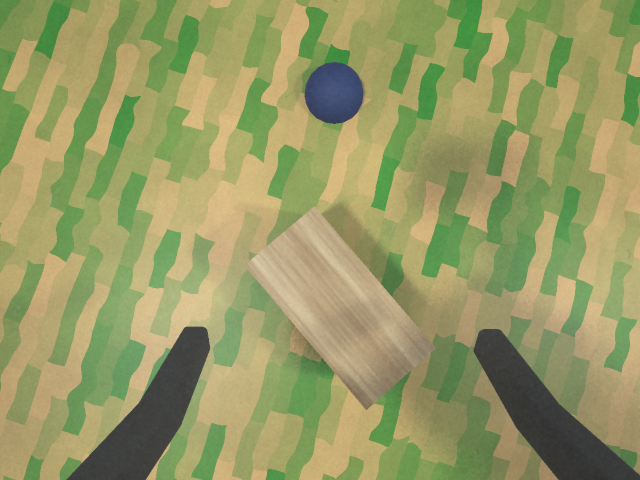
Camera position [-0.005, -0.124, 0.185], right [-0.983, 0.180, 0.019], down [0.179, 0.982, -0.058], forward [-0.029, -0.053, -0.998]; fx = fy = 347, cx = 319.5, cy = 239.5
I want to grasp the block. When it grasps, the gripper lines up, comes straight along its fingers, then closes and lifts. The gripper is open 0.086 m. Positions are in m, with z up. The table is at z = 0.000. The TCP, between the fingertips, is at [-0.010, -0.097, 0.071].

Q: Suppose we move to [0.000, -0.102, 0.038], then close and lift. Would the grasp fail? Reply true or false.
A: true
